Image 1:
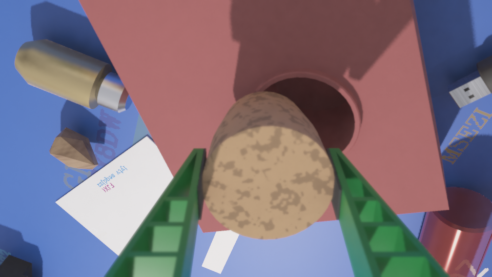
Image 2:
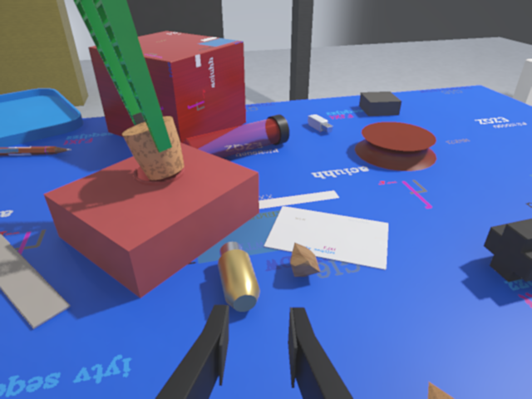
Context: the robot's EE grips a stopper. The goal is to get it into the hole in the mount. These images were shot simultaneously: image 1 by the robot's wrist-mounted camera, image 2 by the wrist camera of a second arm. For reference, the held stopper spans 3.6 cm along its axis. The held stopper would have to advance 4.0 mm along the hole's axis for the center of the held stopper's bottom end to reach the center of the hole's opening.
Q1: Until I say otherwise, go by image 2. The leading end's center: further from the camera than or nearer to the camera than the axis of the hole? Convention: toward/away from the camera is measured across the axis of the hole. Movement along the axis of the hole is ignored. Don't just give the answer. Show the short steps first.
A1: Image 2: leading end at [166, 171], hole at [159, 169]
Image 1: leading end at [263, 129], hole at [302, 122]
Let g be the gap along the axis, d the offset away from image 2's camera, and s the offset to the right in image 2
s ≈ 5.2 mm
In image 2 it looks -1.7 mm out along the axis: 0.89 g + 0.46 d = -1.7
In image 1 it looks -12.0 mm across the axis (right is positive): 0.99 d - 0.11 s = -12.0
Solving: g = 4.1 mm, d = -11.5 mm
Answer: nearer
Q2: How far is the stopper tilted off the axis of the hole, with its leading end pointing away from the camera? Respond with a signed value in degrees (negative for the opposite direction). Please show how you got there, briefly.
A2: If it were straight, the stopper would be seen about 62° from end-on
It's seen about 73° from end-on
Its back end leans 73 - 62 = 11° further from the camera, so its leading end points nearer to the camera
Answer: -11
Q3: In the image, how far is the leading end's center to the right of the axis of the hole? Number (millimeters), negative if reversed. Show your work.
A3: Leading end at [166, 171], hole at [159, 169]
Gap along the axis ≈ 4.0 mm
Pushed straight in, it lands at [167, 176]
Its miss has a component of 7.0 px to the right
Scale that way ≈ 1.37 px/mm
Offset = 7.0 / 1.37 = 5.1 mm
Answer: 5.1
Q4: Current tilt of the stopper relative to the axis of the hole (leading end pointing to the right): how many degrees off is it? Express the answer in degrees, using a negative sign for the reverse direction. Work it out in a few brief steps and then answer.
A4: Leading end at [166, 171]
10 mm back along its center line: [161, 159]
If it were straight, that would be at [164, 159]
The difference has a component of 3.1 px to the left
At about 1.42 px/mm, that's 3.1 / 1.42 = 2.2 mm
Its back end leans asin(2.2 / 10) = 13° that way, so its leading end points to the right
Answer: 13
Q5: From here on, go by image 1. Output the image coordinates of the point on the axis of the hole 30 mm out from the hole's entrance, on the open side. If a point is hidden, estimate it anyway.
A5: [288, 179]
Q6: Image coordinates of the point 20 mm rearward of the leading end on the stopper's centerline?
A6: [266, 158]
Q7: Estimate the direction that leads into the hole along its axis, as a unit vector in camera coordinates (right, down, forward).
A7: [0.23, -0.57, 0.79]
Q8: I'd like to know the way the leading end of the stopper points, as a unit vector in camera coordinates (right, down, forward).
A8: [0.00, -0.44, 0.90]
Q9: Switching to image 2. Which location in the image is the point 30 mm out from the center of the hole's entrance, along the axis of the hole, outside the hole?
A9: [152, 133]
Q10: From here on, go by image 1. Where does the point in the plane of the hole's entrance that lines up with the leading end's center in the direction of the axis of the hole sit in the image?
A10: [266, 123]
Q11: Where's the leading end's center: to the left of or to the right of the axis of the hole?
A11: left
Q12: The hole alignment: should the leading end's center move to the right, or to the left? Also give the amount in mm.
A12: 11.7 mm right
